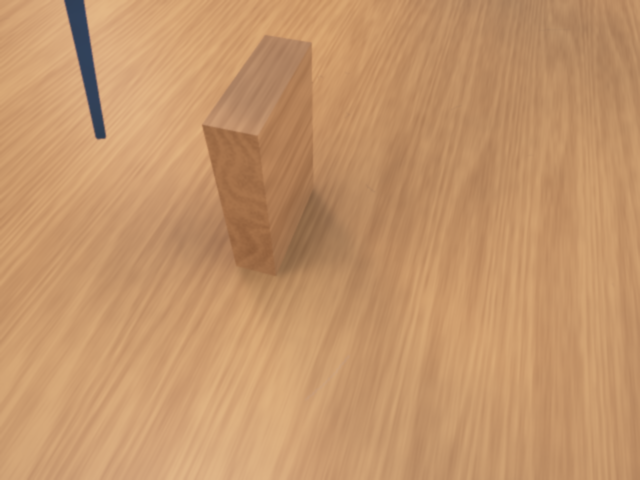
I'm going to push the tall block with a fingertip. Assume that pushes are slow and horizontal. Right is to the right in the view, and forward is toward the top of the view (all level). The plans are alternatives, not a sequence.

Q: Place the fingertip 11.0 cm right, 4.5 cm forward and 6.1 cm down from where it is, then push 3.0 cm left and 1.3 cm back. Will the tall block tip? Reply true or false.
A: false

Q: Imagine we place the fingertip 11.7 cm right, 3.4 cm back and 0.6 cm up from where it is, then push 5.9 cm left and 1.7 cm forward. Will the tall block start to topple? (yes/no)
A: yes

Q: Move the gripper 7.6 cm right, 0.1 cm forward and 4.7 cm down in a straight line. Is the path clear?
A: No
